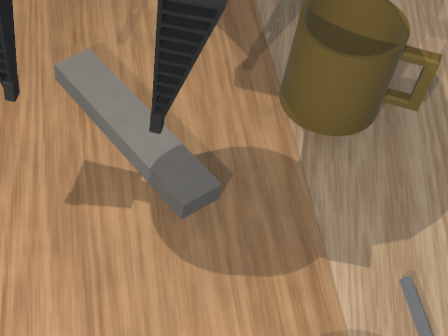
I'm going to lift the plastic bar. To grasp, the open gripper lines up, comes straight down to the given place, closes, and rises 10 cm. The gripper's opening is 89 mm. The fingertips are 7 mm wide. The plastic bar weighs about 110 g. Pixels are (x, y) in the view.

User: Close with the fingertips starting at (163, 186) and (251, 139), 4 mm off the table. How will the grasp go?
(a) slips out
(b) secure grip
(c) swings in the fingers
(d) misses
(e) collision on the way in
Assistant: e
